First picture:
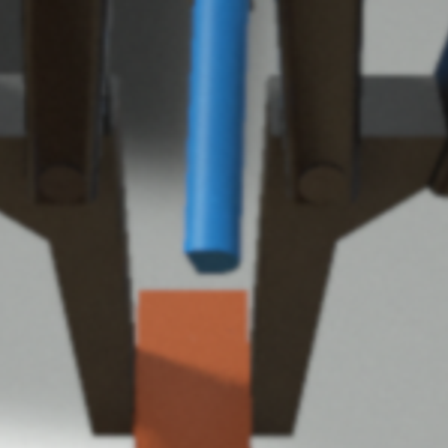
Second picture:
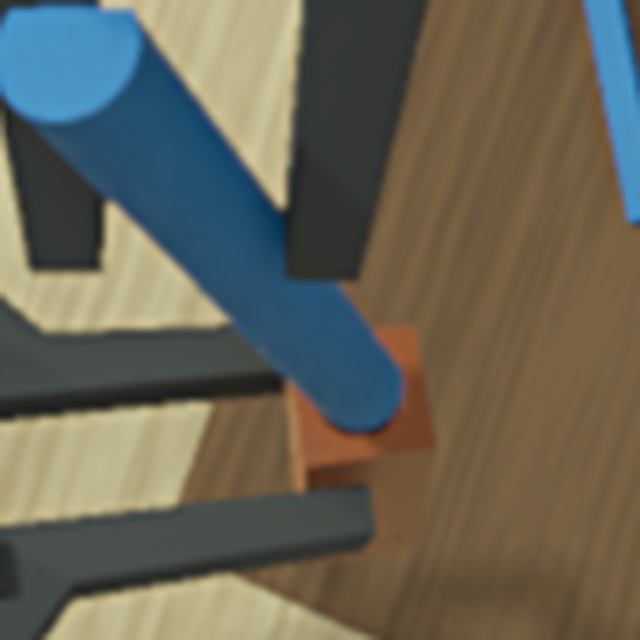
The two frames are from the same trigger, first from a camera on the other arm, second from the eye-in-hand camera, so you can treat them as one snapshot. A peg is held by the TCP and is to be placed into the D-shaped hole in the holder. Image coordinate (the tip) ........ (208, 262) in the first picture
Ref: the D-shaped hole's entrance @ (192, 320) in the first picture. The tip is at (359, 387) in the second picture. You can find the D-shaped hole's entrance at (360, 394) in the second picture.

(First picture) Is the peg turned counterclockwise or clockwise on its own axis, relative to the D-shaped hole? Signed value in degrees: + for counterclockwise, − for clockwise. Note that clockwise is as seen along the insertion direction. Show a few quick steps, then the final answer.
Across its tip, its midline runs from (184, 264) to (233, 260)
Matched to the D-shaped hole, that would run from (183, 261) to (234, 263)
So it's rolled about 15° clockwise
=> -15
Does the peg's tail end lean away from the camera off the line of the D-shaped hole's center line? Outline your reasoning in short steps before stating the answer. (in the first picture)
Tip at (208, 262)
30 mm back along its center line: (215, 81)
If it were straight, that would be at (207, 110)
The difference has a component of 33.5 px toward the camera
At about 4.81 px/mm, that's 33.5 / 4.81 = 7.0 mm
Its tail end leans asin(7.0 / 30) = 13° that way, so its tip points away from the camera
=> no
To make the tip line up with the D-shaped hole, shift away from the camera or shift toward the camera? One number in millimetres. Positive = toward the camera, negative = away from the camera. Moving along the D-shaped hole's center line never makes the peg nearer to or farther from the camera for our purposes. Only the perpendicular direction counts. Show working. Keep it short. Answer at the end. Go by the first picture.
The first picture: tip at (208, 262), D-shaped hole at (192, 320)
The second picture: tip at (359, 387), D-shaped hole at (360, 394)
Let g be the gap along the axis, d the offset away from the first picture's camera, and s the offset to the right in the first picture
s ≈ 2.4 mm
In the first picture it looks 8.4 mm out along the axis: 0.83 g - 0.56 d + 0.01 s = 8.4
In the second picture it looks -0.1 mm across the axis (right is positive): 0.98 d + 0.21 s = -0.1
Solving: g = 9.7 mm, d = -0.6 mm
=> -0.6
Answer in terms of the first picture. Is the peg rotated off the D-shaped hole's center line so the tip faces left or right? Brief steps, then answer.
Tip at (208, 262)
30 mm back along its center line: (215, 81)
If it were straight, that would be at (207, 110)
The difference has a component of 8.0 px right
At about 6.41 px/mm, that's 8.0 / 6.41 = 1.2 mm
Its tail end leans asin(1.2 / 30) = 2° that way, so its tip points left
=> left
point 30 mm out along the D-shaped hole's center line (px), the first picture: (192, 160)
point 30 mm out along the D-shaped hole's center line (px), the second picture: (365, 297)
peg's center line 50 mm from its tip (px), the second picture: (232, 240)
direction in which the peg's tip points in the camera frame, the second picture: [0.27, 0.26, 0.93]
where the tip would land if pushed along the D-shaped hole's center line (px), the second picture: (357, 414)
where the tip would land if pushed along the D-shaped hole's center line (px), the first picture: (209, 317)
